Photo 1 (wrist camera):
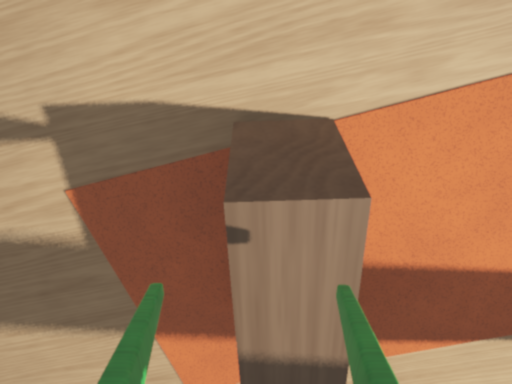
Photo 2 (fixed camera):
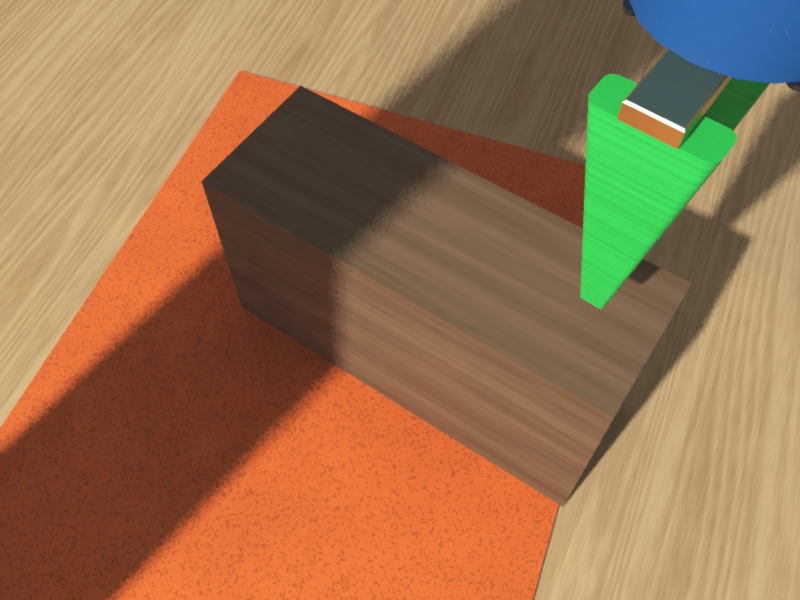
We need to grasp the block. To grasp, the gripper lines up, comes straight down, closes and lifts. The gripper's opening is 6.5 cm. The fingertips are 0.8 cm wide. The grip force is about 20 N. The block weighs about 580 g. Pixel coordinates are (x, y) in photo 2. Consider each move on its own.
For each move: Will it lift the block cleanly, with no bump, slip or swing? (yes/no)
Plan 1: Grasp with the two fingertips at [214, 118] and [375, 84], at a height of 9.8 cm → no
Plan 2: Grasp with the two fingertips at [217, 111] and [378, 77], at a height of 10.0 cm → no
